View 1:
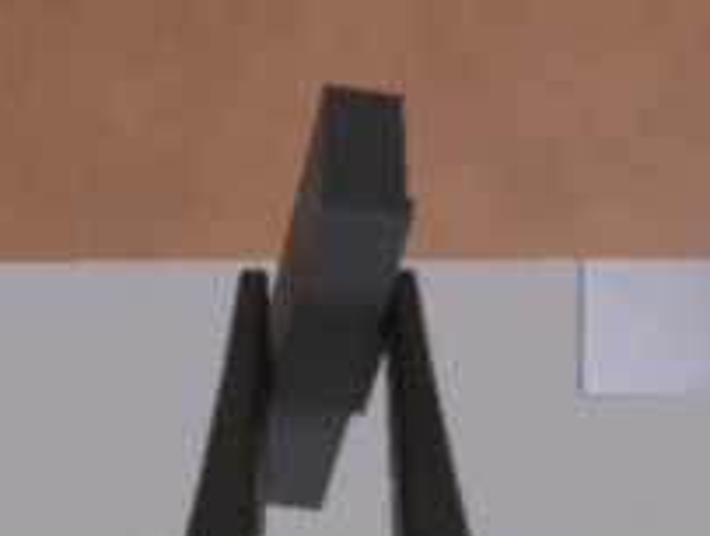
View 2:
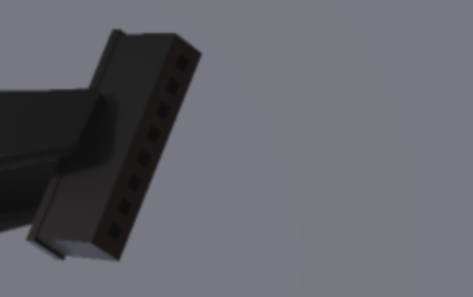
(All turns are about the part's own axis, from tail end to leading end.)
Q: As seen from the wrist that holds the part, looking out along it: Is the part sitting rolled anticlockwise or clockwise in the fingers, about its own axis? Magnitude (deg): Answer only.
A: 11.0° clockwise
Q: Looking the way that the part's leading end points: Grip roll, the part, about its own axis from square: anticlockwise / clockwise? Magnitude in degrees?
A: 11.0° clockwise
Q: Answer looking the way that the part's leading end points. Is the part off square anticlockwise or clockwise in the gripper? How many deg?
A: 11.0° clockwise
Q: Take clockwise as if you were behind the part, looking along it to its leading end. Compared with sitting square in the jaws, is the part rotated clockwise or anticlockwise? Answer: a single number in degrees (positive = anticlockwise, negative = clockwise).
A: -11.0
